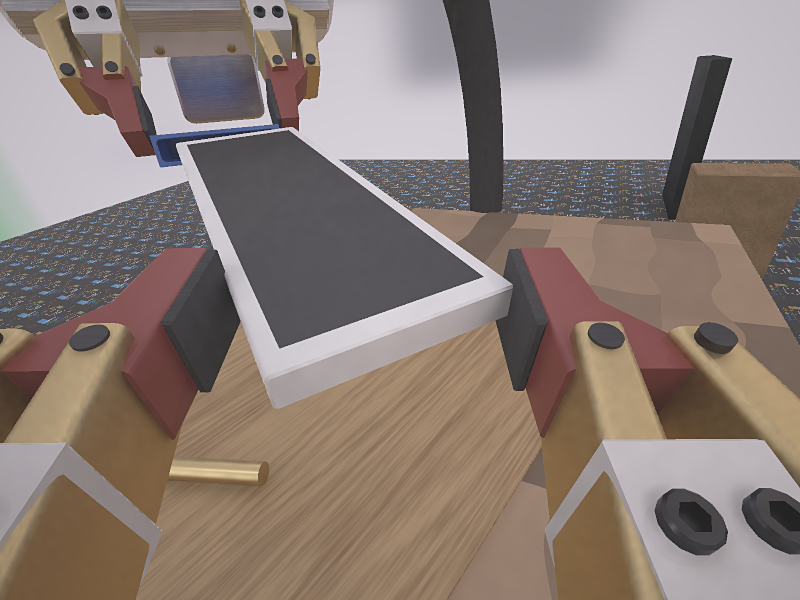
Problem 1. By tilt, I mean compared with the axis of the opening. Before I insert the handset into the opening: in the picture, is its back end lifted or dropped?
Dropped
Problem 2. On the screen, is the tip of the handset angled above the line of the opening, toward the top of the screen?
Yes
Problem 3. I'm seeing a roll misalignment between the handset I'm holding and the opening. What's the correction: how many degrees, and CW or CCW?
2° CW
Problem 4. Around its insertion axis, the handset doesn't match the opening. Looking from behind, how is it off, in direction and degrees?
Counter-clockwise by 2°
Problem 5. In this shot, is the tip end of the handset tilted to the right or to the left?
It's tilted to the left.
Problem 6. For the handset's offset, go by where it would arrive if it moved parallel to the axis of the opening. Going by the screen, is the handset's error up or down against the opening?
The error is up on the screen.
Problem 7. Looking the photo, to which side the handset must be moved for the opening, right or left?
Left
